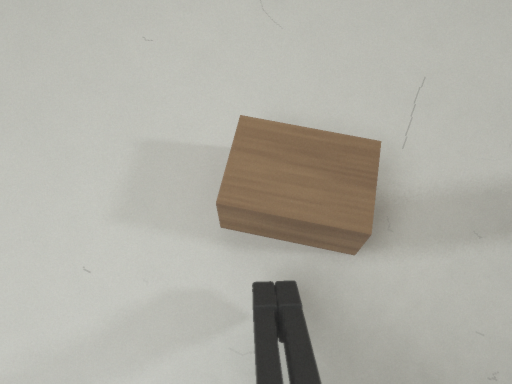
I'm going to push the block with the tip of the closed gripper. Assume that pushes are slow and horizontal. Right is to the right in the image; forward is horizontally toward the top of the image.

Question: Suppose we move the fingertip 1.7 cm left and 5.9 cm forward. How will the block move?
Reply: It slides, and turns clockwise by about 45° (seen from above).

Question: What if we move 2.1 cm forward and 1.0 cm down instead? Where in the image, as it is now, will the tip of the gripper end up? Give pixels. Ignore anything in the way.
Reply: [272, 253]
